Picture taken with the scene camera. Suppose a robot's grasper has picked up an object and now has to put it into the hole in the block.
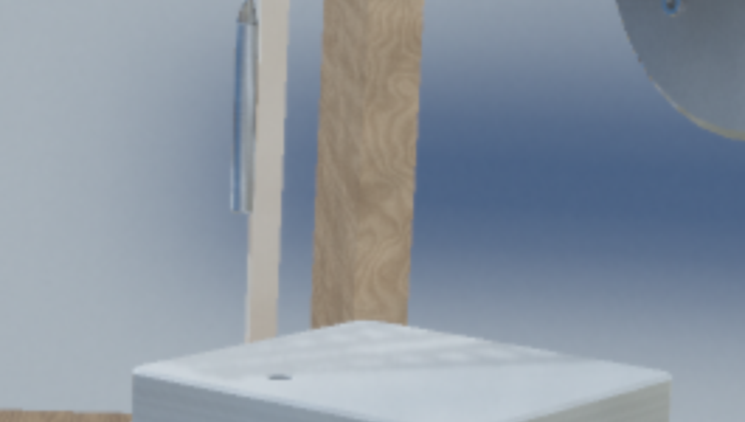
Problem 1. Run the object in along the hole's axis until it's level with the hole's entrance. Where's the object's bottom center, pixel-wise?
[236, 381]
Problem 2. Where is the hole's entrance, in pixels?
[280, 377]
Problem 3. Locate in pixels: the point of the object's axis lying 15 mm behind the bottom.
[245, 104]
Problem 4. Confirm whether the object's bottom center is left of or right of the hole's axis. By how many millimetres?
6.3 mm left
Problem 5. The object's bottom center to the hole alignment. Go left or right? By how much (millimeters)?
6.3 mm right
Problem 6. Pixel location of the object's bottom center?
[241, 212]
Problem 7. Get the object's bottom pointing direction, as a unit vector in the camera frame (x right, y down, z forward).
[-0.03, 0.99, 0.16]
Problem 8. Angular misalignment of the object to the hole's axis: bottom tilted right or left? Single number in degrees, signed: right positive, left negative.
0
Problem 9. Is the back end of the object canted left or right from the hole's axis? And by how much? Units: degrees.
0°
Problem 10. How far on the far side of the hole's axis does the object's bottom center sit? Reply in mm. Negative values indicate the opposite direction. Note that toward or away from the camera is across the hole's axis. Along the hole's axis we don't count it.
-4.3
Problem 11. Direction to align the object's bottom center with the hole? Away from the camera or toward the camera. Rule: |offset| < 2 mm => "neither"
away
